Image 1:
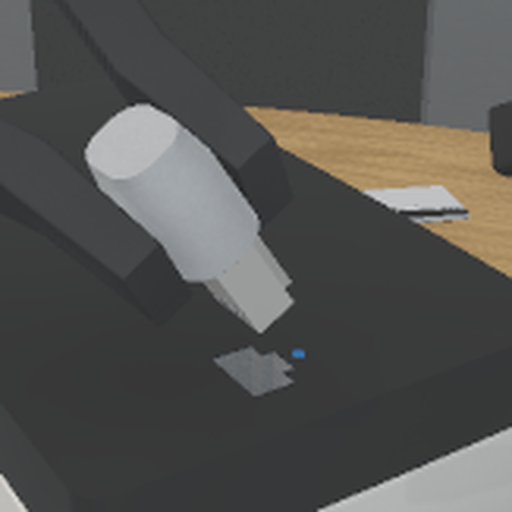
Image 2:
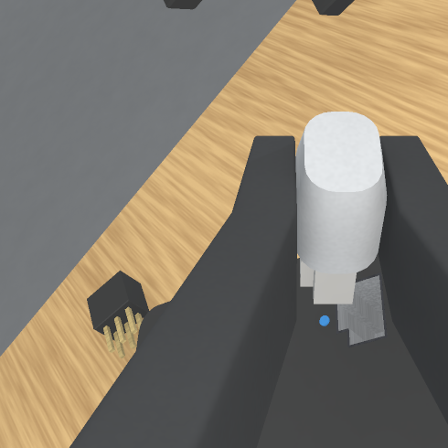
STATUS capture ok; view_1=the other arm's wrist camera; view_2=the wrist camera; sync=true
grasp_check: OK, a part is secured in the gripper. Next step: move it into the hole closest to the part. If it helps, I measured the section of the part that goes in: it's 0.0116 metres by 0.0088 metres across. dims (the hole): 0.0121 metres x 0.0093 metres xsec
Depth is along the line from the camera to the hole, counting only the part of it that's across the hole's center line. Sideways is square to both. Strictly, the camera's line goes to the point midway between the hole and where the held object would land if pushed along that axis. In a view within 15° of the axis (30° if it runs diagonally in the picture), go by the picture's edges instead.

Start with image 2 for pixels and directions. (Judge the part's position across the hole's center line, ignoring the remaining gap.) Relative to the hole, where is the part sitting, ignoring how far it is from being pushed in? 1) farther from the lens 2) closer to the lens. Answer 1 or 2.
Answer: 1
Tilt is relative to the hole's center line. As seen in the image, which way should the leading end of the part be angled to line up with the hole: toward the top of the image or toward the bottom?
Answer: top
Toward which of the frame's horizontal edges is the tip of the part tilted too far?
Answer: Toward the bottom edge
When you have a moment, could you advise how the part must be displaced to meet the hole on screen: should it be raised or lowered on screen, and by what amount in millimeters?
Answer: Lowered, 0.9 mm
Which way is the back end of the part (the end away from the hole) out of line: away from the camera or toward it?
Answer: Toward it
